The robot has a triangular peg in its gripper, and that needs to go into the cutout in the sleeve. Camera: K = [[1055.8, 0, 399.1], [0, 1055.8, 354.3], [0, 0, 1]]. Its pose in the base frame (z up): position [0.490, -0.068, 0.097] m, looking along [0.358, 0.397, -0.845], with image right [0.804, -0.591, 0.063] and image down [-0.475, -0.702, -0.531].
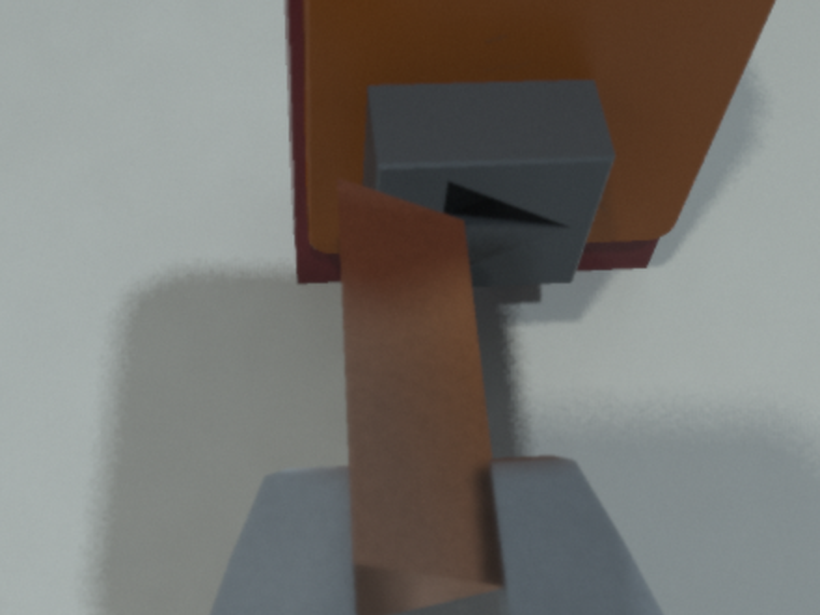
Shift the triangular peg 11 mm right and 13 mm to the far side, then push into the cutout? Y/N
No. Swing the triangular peg's back end 2° right, pivoting on its leading end. Roll it 3° clockwise, as seen from its back end. Then make that move, and push it straight in.
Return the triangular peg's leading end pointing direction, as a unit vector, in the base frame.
[0.54, 0.84, 0.00]
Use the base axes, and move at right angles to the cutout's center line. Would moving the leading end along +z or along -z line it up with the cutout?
-z
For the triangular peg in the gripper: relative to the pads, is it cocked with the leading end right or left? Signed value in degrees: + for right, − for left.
0
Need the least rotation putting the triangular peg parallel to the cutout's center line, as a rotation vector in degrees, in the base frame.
[0, 0, 2]
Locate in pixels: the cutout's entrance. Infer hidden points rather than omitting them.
(484, 231)
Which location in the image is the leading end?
(381, 223)
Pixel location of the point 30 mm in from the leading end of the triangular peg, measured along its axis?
(399, 489)
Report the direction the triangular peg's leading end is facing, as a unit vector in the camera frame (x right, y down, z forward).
[-0.06, -0.85, 0.52]
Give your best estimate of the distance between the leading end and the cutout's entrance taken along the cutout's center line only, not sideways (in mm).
7 mm
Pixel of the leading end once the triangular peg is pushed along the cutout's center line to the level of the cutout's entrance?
(375, 175)
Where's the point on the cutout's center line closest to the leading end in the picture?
(492, 277)
